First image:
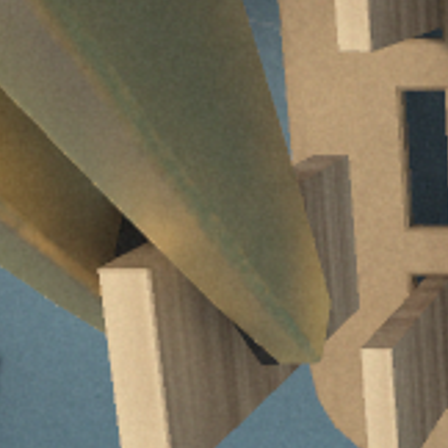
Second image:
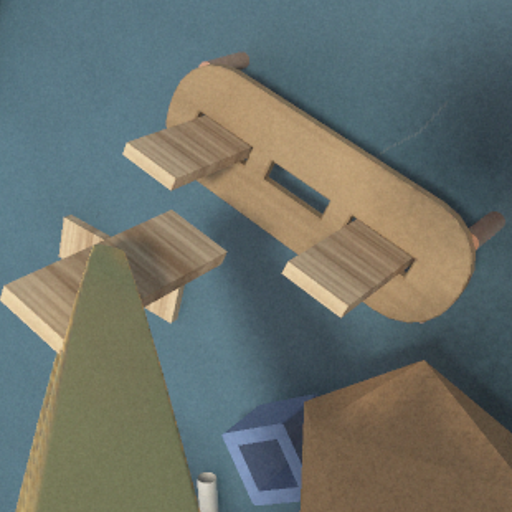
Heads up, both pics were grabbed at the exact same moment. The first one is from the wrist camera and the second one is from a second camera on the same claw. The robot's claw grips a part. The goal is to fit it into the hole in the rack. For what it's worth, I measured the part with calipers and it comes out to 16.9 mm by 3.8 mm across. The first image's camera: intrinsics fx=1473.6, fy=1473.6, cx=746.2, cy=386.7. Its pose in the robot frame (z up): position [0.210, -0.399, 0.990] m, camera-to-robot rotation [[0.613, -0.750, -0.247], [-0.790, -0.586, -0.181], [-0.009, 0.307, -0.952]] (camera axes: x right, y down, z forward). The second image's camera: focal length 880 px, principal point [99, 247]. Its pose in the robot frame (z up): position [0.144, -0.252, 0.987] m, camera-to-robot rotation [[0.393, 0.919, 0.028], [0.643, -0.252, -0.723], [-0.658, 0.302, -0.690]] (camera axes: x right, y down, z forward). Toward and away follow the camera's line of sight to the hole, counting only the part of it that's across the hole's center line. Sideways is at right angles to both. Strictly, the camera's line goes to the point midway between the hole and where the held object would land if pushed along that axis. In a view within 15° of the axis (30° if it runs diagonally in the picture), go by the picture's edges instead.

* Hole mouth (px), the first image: [425, 160]
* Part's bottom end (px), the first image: [337, 232]
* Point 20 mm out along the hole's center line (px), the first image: [391, 186]
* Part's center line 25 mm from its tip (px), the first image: [262, 287]
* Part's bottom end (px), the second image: [196, 236]
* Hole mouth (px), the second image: [295, 190]
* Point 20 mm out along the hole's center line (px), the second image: [254, 210]
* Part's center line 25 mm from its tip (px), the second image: [127, 271]
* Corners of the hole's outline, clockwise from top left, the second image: [271, 161], [329, 201], [319, 219], [262, 179]
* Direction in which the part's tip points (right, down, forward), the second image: [0.66, -0.30, 0.69]
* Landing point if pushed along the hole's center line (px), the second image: [293, 187]
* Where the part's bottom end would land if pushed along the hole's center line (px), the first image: [424, 166]

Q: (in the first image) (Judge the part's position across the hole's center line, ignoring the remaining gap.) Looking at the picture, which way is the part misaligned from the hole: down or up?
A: Down
